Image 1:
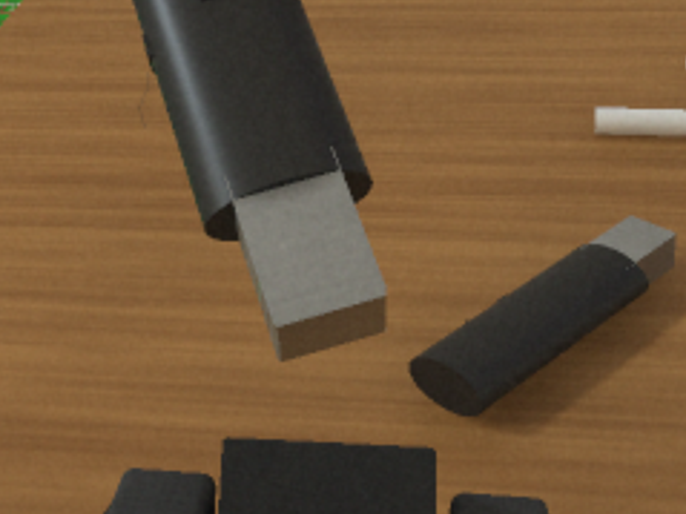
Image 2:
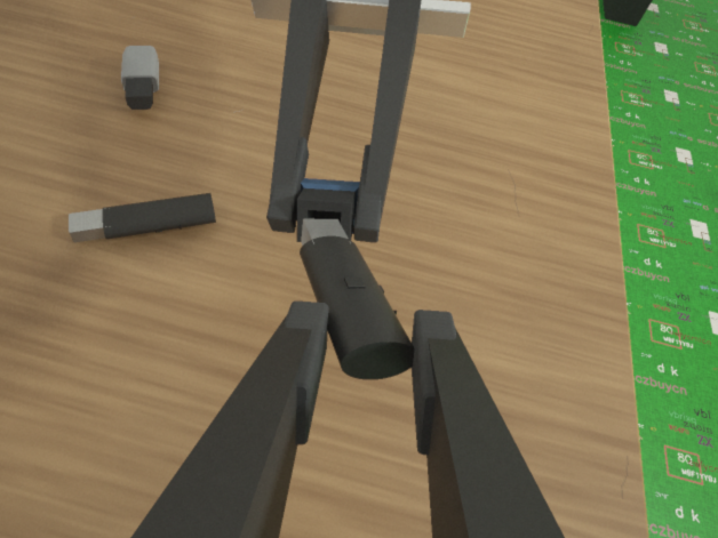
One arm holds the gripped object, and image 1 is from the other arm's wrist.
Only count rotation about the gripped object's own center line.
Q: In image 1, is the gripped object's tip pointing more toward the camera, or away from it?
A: toward
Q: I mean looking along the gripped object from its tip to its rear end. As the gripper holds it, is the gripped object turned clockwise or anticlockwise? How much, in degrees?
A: anticlockwise, 5°
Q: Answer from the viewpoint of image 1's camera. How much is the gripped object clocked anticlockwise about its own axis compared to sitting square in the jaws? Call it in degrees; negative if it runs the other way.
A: 5
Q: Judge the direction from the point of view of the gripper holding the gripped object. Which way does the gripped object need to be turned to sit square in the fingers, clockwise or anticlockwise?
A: anticlockwise
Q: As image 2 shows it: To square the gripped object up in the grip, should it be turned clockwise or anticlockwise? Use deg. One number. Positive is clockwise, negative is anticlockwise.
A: -5
